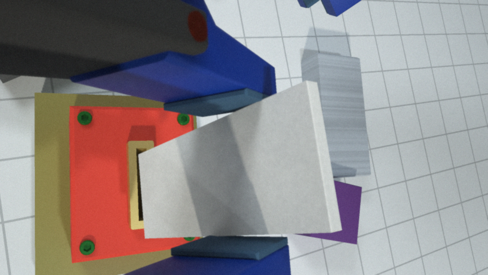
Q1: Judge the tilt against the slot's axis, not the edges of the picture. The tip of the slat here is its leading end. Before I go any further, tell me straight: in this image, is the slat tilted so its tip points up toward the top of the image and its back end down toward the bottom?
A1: No
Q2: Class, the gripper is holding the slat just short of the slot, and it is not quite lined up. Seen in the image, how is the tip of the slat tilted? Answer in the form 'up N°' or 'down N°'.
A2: down 6°
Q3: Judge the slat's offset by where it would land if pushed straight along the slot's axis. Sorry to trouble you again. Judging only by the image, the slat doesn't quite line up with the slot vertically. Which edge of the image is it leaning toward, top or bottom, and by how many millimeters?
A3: Bottom, 4.7 mm
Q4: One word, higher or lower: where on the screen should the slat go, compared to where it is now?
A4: higher
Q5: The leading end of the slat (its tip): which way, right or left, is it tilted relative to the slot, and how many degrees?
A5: Left, 14°
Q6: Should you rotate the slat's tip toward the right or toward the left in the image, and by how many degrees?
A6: Toward the right, 14°
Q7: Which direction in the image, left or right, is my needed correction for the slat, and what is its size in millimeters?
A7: Right, 3.5 mm
